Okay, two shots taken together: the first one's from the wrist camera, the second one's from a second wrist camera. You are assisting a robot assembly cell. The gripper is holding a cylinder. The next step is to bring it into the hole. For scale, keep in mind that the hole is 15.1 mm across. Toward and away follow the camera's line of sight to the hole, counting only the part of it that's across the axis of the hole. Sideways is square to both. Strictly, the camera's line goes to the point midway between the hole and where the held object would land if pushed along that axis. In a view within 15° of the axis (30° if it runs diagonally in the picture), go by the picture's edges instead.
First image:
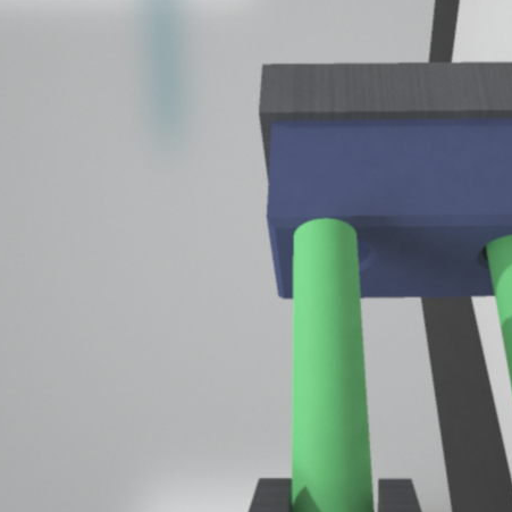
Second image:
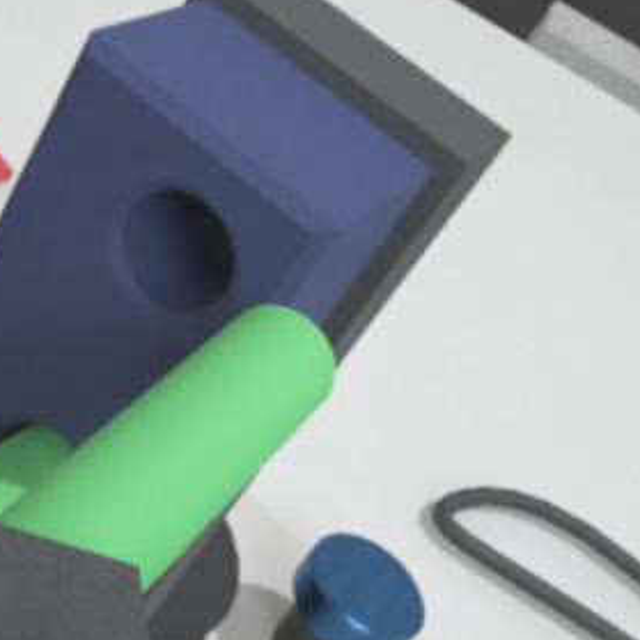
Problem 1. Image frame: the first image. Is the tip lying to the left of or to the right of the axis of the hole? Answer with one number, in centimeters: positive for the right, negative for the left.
-0.3

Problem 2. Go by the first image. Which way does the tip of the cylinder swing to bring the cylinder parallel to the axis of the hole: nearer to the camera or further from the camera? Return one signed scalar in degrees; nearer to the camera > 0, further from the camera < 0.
+3

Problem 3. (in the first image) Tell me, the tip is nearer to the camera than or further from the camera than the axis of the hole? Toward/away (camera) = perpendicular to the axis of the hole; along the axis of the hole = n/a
Nearer

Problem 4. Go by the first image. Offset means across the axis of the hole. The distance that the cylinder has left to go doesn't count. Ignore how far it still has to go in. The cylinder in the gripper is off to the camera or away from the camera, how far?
To the camera, 18 mm.

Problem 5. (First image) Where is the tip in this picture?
(325, 237)

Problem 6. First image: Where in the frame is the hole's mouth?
(337, 256)

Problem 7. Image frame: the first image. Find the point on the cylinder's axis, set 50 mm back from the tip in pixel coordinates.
(332, 504)

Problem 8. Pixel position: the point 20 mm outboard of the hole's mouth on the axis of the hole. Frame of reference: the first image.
(339, 338)

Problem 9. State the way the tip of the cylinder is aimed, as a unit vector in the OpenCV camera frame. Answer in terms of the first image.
[-0.03, -0.76, 0.64]

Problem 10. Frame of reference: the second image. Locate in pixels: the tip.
(279, 360)

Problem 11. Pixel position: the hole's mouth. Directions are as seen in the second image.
(171, 255)

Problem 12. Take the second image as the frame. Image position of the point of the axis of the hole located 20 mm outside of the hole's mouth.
(71, 309)

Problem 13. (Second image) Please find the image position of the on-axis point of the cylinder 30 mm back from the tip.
(137, 492)

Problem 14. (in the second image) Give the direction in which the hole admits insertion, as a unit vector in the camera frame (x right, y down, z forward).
[0.59, -0.27, 0.76]

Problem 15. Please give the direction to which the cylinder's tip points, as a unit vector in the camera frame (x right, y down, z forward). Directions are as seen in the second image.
[0.56, -0.32, 0.77]

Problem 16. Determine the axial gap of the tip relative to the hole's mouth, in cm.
0.6 cm

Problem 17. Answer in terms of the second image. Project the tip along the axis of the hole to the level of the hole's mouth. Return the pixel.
(304, 341)

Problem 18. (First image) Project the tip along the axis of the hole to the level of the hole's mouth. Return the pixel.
(325, 212)

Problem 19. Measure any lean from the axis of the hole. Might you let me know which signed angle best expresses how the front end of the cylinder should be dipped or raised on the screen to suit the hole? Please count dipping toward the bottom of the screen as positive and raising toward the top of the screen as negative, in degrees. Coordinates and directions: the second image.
+3°

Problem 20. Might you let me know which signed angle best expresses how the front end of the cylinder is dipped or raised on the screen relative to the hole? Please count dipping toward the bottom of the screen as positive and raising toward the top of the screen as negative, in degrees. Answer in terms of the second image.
-3°
